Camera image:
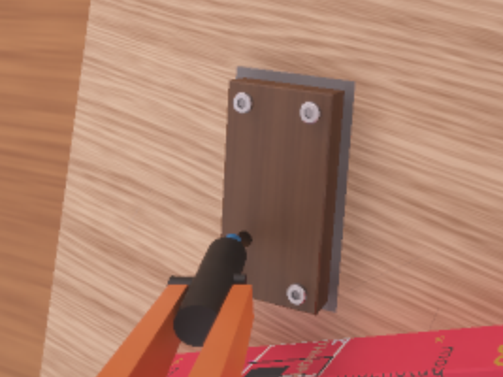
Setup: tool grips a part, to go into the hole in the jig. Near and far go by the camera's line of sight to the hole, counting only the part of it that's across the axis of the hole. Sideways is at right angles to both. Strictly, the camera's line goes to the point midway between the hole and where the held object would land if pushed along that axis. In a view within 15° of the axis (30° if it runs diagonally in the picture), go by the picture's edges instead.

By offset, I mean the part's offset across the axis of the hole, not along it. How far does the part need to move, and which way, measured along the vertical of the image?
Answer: 1.5 mm toward the bottom

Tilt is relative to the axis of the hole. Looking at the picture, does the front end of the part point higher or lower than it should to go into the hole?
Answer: higher

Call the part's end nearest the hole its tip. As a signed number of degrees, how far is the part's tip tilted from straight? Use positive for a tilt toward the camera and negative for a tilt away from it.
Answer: -11°
